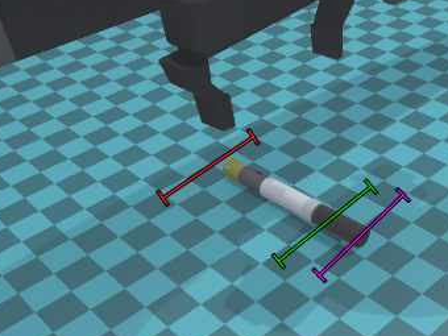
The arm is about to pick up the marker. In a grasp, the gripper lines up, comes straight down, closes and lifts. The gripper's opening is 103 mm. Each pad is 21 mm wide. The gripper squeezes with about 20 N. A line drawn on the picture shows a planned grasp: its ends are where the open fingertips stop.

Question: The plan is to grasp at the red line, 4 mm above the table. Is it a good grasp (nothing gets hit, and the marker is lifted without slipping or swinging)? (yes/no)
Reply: no
